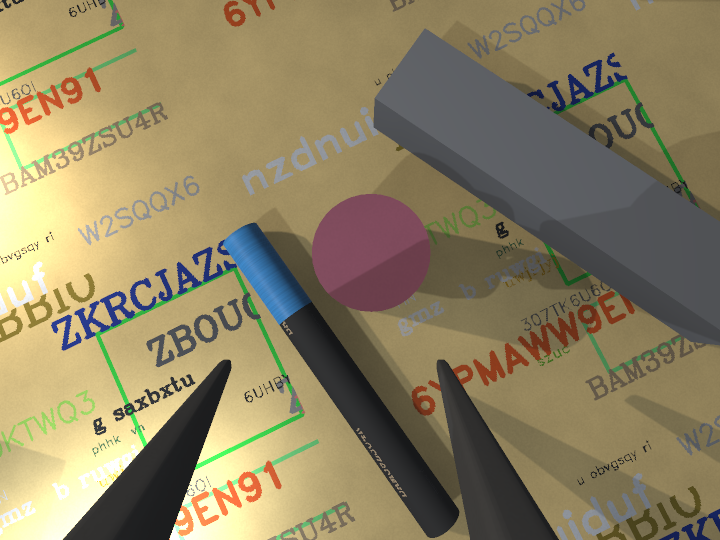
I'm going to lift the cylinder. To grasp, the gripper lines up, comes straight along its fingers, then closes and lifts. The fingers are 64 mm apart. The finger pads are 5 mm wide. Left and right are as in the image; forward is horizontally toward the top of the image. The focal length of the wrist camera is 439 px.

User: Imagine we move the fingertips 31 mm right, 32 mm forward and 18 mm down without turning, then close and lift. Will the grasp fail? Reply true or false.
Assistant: true
